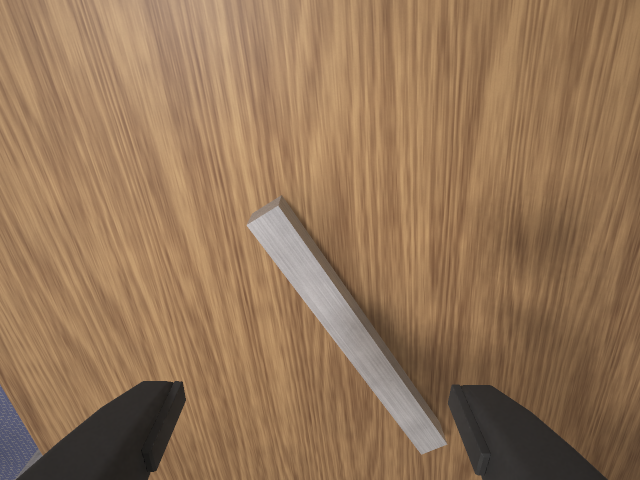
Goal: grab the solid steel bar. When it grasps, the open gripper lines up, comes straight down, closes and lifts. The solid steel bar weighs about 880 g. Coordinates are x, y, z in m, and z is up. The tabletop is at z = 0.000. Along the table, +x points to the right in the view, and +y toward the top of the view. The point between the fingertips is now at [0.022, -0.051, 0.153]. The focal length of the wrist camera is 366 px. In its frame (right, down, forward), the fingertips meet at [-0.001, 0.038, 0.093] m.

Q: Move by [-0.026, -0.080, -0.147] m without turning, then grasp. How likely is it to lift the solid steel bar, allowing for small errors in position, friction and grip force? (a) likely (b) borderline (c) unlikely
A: c
